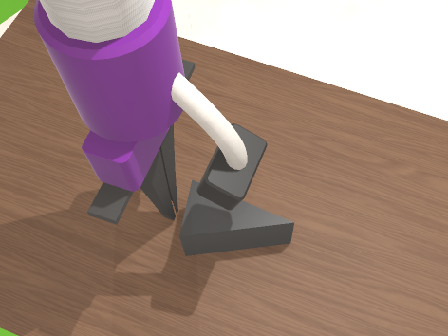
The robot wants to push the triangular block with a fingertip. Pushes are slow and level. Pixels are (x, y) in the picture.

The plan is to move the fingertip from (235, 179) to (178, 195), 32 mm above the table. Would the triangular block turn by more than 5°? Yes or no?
Yes
